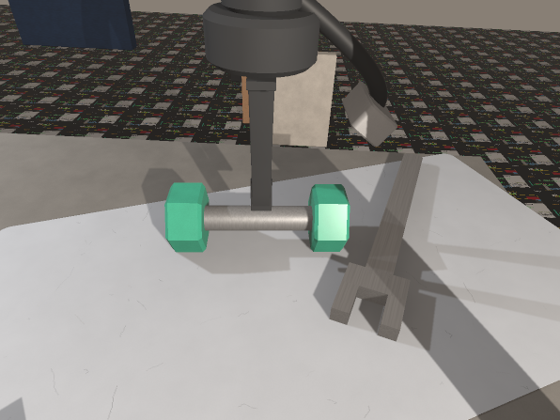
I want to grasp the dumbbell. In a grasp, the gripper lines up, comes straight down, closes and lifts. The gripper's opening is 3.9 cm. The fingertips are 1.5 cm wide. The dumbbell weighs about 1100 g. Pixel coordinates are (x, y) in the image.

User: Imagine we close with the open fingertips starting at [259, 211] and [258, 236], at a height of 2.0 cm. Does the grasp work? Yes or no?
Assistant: Yes
